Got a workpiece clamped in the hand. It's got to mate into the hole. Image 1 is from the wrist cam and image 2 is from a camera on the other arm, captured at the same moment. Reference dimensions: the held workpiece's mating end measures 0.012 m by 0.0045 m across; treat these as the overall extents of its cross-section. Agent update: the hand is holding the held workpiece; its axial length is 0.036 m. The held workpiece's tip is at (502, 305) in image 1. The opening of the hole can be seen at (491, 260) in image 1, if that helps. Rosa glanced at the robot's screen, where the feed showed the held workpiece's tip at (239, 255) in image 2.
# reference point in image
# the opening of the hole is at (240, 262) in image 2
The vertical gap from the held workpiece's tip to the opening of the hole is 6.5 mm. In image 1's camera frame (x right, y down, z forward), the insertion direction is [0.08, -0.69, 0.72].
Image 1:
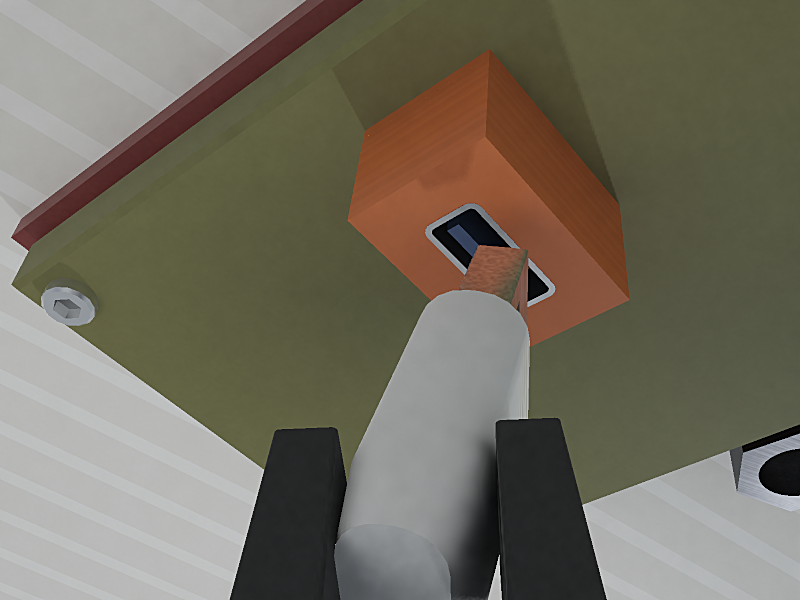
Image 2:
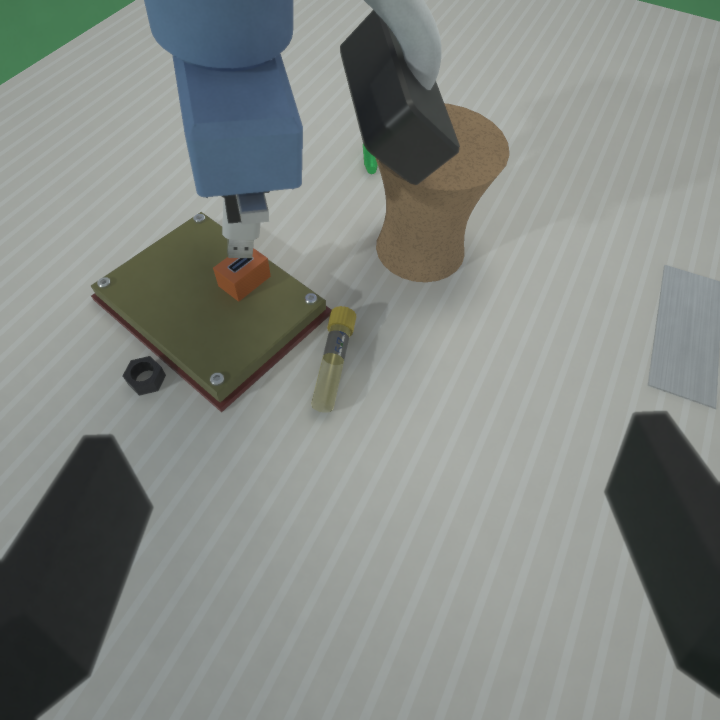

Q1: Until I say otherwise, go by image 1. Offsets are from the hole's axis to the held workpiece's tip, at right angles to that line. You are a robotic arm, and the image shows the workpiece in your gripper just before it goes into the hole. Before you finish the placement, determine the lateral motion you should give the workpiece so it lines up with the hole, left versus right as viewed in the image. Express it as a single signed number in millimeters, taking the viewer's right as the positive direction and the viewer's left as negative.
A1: -1 mm

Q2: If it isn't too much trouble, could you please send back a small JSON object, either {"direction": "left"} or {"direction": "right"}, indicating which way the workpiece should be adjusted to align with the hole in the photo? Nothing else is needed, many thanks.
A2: {"direction": "left"}

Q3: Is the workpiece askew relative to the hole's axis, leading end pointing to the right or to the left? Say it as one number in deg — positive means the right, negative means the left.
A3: 9.7

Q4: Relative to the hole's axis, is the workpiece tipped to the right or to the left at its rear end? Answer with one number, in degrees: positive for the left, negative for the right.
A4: 9.7

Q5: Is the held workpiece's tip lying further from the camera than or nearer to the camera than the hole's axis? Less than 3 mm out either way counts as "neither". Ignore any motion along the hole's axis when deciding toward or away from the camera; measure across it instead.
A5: neither

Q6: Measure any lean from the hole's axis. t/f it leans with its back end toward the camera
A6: true

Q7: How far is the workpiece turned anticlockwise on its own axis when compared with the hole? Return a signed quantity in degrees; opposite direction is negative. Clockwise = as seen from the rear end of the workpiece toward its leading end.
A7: -34.8

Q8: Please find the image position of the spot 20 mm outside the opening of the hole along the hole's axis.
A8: (485, 427)

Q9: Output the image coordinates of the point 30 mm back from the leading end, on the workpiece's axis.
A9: (419, 541)

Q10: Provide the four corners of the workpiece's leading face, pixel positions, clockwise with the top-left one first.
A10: (477, 243), (529, 247), (526, 364), (477, 359)

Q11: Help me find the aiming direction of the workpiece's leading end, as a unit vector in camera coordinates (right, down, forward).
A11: [0.26, -0.50, 0.83]

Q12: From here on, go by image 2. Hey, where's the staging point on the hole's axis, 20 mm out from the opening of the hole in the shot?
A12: (234, 234)

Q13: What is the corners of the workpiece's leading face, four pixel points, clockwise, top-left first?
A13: (226, 252), (251, 252), (252, 258), (228, 258)

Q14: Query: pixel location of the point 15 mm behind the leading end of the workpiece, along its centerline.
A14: (241, 229)

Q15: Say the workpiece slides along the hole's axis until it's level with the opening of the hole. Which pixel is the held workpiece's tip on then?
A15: (241, 264)

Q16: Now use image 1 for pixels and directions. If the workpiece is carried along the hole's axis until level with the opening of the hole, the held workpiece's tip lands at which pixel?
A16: (503, 257)

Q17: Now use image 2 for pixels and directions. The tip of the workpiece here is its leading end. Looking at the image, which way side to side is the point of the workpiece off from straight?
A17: Left

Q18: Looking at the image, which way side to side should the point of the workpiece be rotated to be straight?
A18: Right

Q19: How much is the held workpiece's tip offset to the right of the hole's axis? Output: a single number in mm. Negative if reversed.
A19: 0
